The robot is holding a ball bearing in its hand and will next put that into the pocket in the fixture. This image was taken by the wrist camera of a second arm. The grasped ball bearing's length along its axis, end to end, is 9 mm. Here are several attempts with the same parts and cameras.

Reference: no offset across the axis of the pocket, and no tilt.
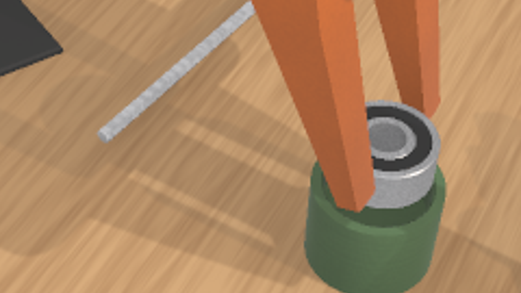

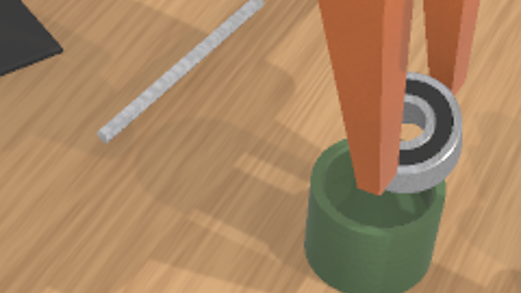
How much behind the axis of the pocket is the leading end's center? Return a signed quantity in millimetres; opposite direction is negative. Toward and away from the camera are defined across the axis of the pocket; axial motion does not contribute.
-2.0

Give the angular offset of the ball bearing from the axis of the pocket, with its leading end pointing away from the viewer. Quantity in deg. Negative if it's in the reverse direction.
20

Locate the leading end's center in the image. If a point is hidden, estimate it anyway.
(406, 142)

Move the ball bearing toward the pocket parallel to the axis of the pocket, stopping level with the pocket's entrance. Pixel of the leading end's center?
(397, 193)

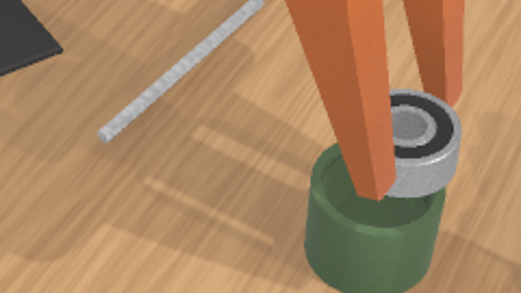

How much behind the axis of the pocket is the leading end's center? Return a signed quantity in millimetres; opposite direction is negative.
-1.2

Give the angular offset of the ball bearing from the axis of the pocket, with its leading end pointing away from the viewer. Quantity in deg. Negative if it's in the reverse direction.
-1

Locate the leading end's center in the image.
(403, 158)

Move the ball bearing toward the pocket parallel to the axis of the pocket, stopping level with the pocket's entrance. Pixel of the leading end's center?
(397, 190)

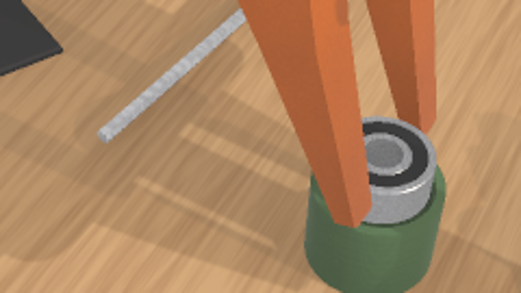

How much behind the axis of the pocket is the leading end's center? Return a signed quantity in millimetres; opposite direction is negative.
-0.4

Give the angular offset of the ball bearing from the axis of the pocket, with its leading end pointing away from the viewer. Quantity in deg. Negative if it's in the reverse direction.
0

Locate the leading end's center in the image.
(378, 183)

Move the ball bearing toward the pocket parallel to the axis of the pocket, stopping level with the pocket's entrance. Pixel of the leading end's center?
(378, 184)

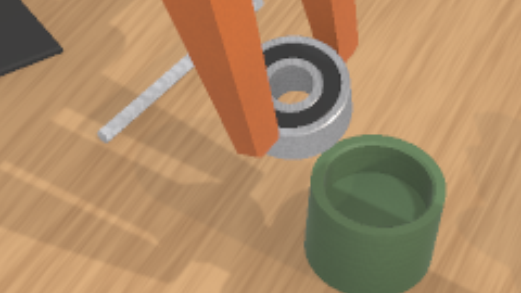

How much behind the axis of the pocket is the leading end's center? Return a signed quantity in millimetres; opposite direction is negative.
-3.8

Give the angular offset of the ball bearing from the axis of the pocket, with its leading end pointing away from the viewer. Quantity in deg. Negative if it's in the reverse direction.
16

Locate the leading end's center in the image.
(295, 109)

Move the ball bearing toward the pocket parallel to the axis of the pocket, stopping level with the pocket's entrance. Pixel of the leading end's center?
(288, 186)

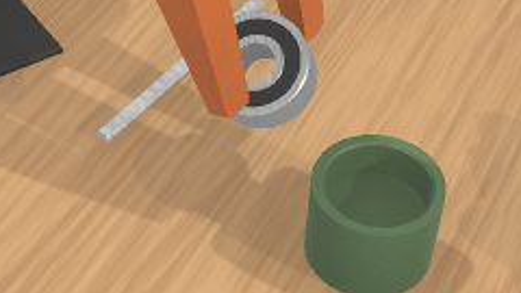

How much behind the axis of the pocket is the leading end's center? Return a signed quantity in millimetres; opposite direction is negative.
12.5

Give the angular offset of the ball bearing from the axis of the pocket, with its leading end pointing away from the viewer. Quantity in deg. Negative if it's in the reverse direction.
29

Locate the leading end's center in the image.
(264, 77)

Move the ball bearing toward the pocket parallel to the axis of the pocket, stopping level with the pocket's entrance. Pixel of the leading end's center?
(262, 126)

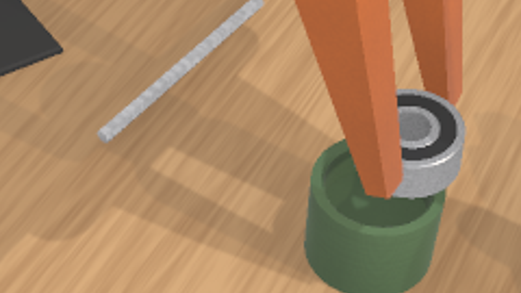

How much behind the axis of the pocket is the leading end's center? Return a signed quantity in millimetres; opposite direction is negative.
1.1

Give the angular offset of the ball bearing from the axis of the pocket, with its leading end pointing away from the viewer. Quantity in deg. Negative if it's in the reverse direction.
1

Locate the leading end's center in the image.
(407, 157)

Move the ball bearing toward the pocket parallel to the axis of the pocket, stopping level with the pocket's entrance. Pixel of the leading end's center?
(402, 183)

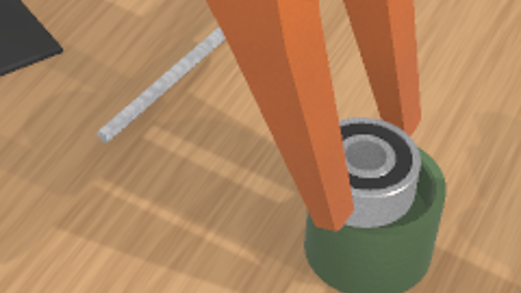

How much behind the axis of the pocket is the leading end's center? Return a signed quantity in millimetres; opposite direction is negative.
-4.8

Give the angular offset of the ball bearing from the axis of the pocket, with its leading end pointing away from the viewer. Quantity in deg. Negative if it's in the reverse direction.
0

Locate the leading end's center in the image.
(361, 186)

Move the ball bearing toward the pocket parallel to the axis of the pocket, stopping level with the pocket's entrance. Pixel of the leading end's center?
(359, 198)
